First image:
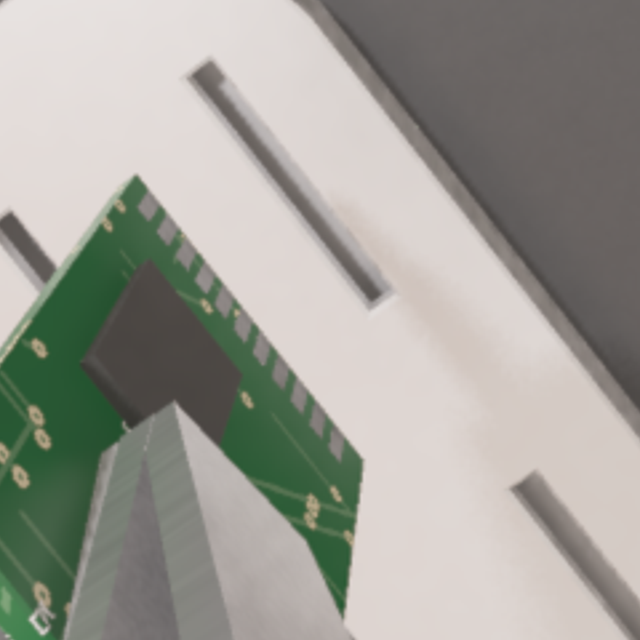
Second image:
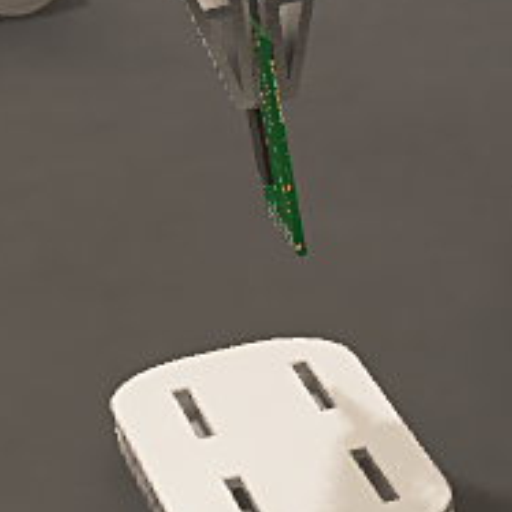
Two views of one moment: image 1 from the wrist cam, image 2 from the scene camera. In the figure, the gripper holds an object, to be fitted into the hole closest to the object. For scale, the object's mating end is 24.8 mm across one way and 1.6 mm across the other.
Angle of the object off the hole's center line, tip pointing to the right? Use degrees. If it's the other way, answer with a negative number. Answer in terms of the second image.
0

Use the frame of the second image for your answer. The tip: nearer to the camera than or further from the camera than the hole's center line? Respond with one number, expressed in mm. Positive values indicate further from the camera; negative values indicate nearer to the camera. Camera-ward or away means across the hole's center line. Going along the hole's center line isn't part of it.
0.0

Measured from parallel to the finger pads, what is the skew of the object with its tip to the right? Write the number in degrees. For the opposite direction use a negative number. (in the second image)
0
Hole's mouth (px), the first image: [290, 188]
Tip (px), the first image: [242, 322]
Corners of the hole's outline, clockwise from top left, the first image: [184, 79], [210, 60], [395, 295], [369, 313]
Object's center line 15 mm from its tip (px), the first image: [204, 428]
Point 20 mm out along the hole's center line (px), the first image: [260, 272]
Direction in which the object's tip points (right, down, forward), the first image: [0.11, -0.15, 0.98]
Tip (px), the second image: [287, 235]
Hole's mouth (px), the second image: [313, 384]
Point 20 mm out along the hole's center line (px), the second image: [295, 282]
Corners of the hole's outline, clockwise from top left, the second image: [290, 362], [305, 359], [337, 406], [322, 409]
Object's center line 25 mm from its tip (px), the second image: [263, 102]
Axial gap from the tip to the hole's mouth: 29.1 mm
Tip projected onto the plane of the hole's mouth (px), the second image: [313, 384]
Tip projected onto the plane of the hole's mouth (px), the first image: [290, 188]
